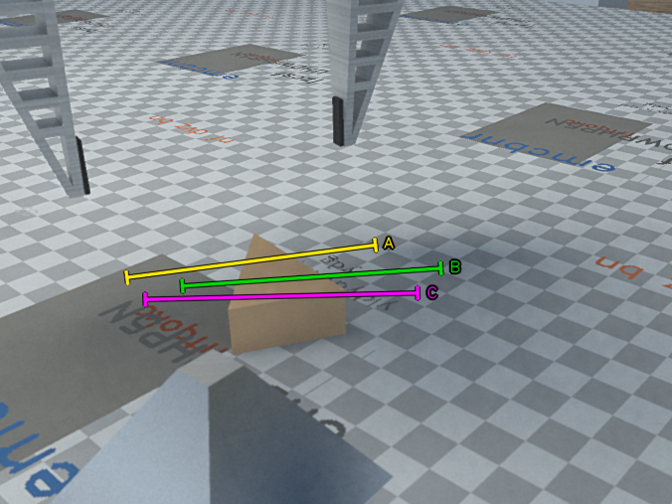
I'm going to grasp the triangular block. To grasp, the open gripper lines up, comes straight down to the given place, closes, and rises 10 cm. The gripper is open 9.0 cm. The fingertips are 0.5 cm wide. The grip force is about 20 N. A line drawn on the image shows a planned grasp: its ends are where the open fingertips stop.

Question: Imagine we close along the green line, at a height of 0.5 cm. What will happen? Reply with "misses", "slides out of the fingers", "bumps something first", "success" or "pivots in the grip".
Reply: success
